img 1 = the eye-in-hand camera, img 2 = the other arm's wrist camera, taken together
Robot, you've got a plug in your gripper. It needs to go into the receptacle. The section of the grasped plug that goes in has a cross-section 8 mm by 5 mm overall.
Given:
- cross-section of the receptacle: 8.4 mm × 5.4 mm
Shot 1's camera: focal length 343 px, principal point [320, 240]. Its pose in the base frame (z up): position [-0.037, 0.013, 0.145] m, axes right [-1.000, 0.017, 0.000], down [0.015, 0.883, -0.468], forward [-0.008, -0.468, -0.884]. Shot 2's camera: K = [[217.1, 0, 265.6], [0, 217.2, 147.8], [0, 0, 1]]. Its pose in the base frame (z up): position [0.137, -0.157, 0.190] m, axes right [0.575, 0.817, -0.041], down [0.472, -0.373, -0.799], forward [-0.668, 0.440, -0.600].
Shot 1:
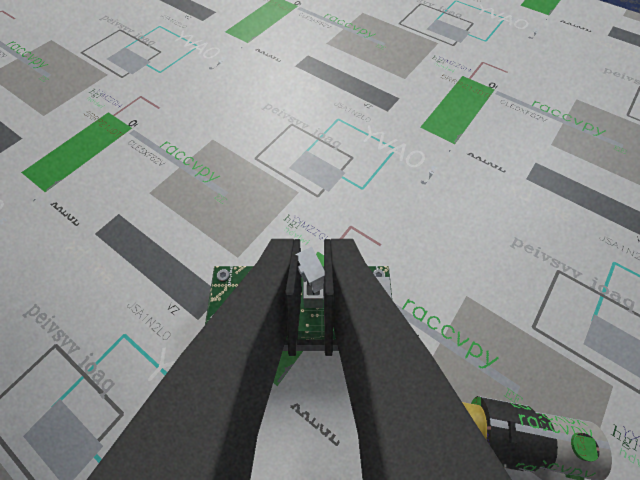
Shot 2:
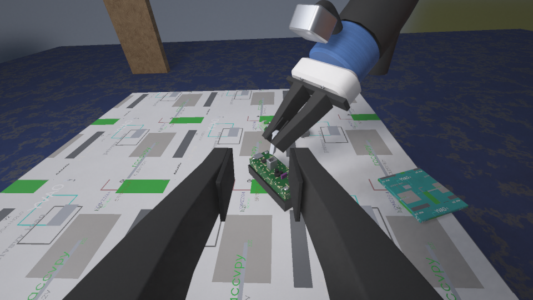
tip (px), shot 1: [315, 280]
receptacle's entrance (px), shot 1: [313, 285]
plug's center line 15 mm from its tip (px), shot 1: [313, 273]
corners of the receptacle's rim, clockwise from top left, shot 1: [306, 275], [320, 275], [320, 295], [306, 295]
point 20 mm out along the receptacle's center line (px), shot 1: [312, 265]
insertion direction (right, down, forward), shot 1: [0.00, 0.47, 0.88]
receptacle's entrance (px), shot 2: [271, 159]
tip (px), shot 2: [272, 152]
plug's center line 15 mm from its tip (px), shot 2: [274, 142]
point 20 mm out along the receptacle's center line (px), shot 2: [271, 146]
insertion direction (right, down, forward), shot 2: [0.04, 0.80, 0.60]
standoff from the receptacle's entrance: 9.1 mm
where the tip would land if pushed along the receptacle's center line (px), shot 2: [272, 158]
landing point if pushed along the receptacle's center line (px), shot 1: [315, 289]
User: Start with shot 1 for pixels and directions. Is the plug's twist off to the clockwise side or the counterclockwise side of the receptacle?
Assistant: counterclockwise
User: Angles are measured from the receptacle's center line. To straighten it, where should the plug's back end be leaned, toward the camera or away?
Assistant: It should be leaned away from the camera.
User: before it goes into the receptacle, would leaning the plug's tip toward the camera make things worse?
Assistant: no
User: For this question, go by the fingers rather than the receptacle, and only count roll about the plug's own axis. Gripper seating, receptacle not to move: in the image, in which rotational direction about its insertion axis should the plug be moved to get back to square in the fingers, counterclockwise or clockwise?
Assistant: Clockwise
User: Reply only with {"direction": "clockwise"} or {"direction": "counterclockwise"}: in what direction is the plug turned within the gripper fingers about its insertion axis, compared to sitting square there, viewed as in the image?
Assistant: {"direction": "counterclockwise"}
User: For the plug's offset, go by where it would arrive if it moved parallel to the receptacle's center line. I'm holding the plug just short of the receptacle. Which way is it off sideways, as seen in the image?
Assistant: Right.
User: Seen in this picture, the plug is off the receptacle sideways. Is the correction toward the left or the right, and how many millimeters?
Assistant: Toward the left, 0.8 mm
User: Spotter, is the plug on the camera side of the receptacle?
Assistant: Yes
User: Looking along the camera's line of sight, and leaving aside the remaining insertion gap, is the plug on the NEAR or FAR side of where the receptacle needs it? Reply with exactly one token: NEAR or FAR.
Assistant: NEAR
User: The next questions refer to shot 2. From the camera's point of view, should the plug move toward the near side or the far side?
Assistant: Toward the near side.
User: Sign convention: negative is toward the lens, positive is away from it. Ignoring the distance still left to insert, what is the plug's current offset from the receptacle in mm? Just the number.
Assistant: 1.7
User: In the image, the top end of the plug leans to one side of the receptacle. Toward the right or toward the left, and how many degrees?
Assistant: Toward the right, 11°
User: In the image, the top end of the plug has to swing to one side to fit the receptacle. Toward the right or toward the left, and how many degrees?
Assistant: Toward the left, 11°
